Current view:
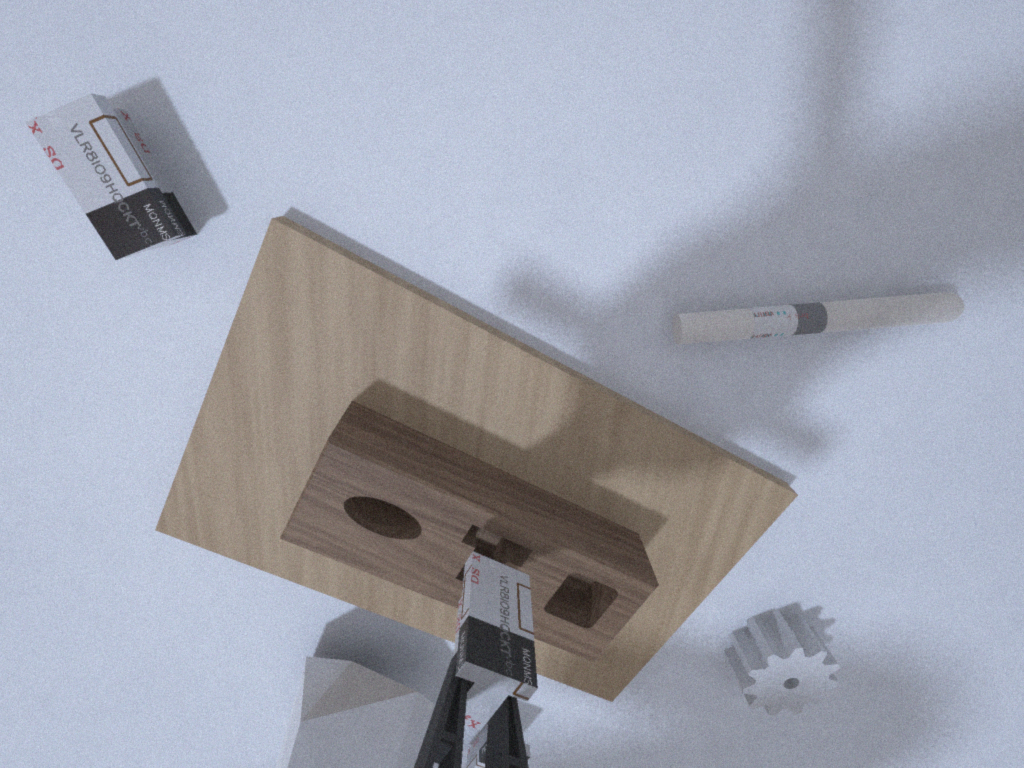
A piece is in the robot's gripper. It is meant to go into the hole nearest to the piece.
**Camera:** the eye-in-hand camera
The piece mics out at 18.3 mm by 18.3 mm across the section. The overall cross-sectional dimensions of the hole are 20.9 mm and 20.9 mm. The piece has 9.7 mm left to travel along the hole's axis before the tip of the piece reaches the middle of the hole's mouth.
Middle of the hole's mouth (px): (486,561)
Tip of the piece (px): (486,585)
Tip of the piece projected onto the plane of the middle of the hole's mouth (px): (486,561)
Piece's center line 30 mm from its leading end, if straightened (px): (483,681)
